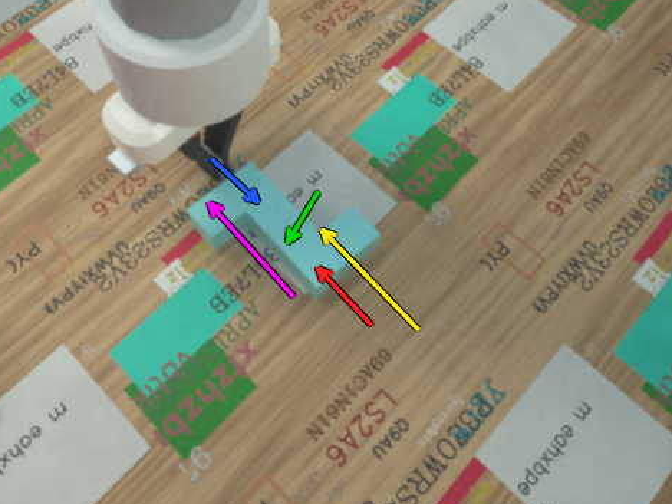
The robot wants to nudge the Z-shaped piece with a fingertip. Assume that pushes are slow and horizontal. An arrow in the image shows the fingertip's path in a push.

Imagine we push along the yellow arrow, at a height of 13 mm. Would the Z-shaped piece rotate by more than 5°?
Yes.
